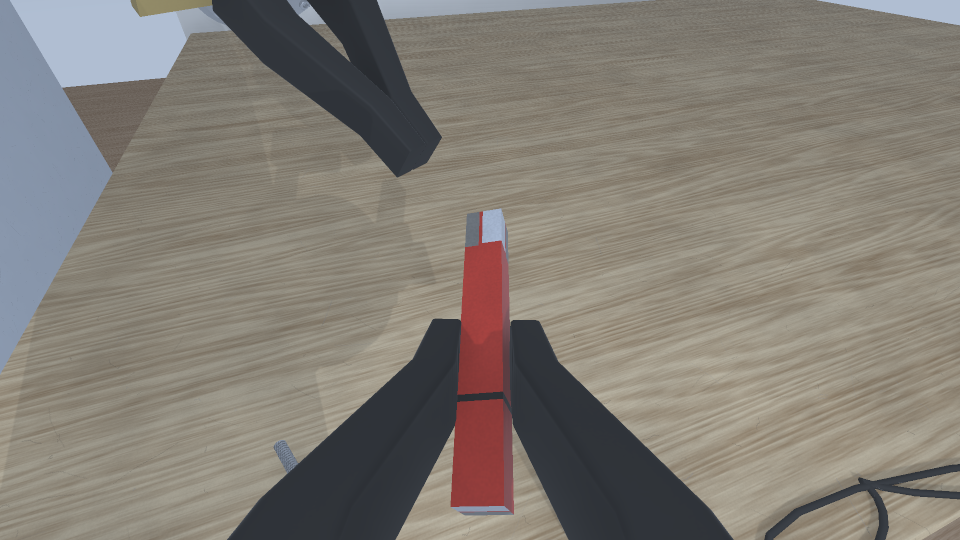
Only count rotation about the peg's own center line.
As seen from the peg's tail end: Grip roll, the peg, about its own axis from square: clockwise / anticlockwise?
Anticlockwise
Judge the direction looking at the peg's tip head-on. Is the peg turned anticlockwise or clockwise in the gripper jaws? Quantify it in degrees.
Clockwise, 13 degrees
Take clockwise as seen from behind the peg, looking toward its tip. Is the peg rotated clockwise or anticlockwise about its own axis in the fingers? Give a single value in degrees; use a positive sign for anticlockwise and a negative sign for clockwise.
13
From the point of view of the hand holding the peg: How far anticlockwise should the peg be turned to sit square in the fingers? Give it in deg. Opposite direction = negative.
-13
